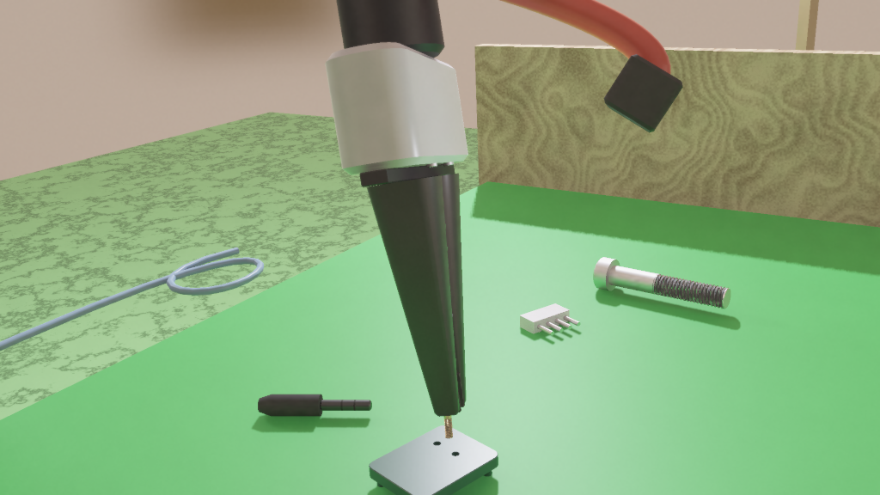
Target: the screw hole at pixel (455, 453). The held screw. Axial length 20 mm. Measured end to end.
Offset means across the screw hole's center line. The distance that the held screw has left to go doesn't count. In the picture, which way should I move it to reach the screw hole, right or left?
right

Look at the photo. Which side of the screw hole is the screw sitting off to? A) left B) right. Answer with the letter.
A

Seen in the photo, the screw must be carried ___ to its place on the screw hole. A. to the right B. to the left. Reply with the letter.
A

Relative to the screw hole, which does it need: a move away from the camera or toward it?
away

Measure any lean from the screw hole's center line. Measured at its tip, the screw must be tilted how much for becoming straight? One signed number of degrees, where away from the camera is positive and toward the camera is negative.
+14°

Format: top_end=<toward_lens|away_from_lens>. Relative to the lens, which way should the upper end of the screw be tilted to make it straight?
top_end=toward_lens
